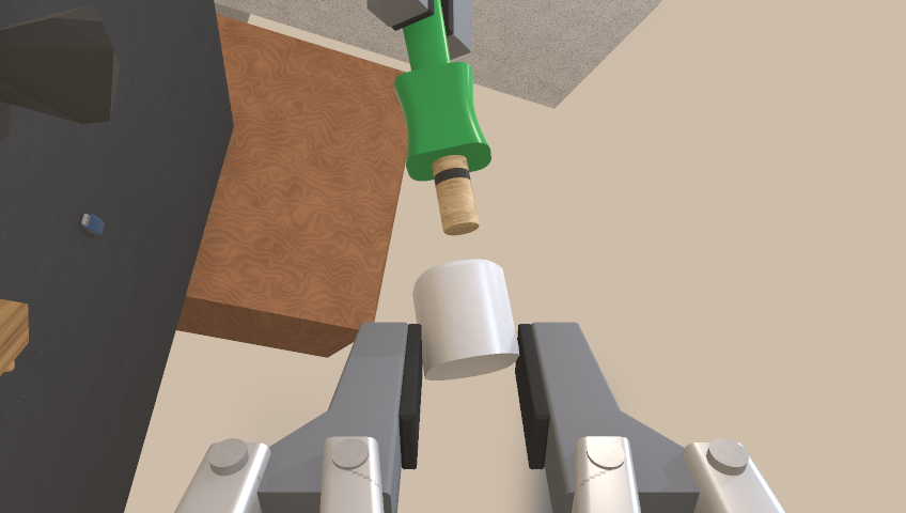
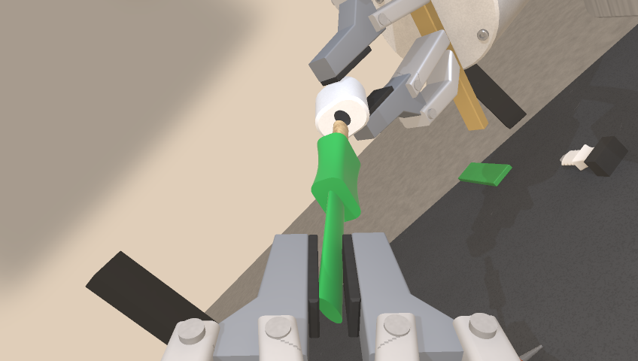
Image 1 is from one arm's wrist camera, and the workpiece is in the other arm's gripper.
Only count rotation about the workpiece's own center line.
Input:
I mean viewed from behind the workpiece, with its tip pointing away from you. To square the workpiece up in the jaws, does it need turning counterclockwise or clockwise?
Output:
Clockwise
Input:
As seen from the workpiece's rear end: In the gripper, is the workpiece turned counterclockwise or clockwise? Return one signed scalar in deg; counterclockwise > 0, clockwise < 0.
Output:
26
